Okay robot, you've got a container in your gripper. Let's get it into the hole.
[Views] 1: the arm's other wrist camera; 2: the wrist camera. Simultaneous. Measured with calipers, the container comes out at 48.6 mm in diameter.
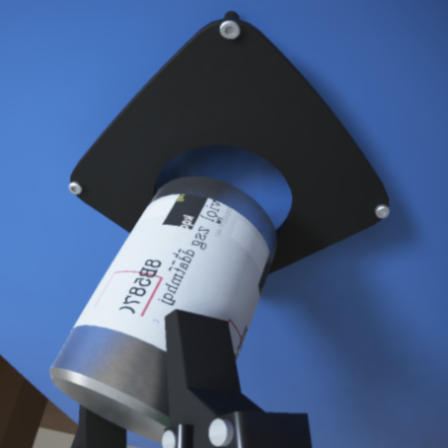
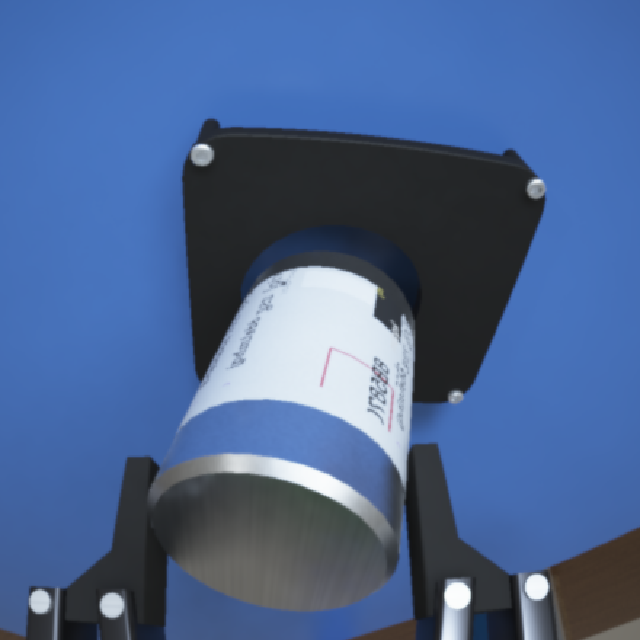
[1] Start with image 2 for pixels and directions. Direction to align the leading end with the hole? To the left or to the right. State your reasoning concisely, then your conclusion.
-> Leading end at [328, 325], hole at [331, 303]
Gap along the axis ≈ 11.5 mm
Pushed straight in, it lands at [326, 300]
Its miss has a component of 5.1 px to the left
Scale that way ≈ 3.34 px/mm
Offset = 5.1 / 3.34 = 1.5 mm
Answer: Right

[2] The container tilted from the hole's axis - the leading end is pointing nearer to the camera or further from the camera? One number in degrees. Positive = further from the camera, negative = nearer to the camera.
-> 9

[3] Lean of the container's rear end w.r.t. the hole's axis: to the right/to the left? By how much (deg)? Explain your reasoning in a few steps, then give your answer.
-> Leading end at [328, 325]
50 mm back along its center line: [294, 450]
If it were straight, that would be at [341, 472]
The difference has a component of 43.8 px to the left
At about 4.54 px/mm, that's 43.8 / 4.54 = 9.6 mm
Its rear end leans asin(9.6 / 50) = 11° that way, so its leading end points to the right
Answer: 11 deg left

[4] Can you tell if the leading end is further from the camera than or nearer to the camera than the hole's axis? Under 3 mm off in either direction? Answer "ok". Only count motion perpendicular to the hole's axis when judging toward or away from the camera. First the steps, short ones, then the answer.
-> Image 2: leading end at [328, 325], hole at [331, 303]
Image 1: leading end at [214, 225], hole at [222, 205]
Let g be the gap along the axis, d the offset away from image 2's camera, and s the offset to the right in image 2
s ≈ -1.5 mm
In image 2 it looks 6.0 mm out along the axis: 0.63 g + 0.78 d + 0.01 s = 6.0
In image 1 it looks -2.1 mm across the axis (right is positive): 0.87 d + 0.5 s = -2.1
Solving: g = 11.5 mm, d = -1.6 mm
Answer: ok
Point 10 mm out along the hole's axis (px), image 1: [220, 222]
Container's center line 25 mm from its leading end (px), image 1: [189, 276]
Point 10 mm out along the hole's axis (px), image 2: [333, 325]
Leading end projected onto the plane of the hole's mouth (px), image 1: [217, 205]

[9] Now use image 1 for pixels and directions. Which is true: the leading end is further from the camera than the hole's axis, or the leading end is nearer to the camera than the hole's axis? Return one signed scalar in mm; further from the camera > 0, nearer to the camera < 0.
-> 0.6

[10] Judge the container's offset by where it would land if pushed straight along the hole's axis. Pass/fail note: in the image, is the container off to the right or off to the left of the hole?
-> Off to the left

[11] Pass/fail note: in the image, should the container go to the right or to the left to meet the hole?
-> To the right
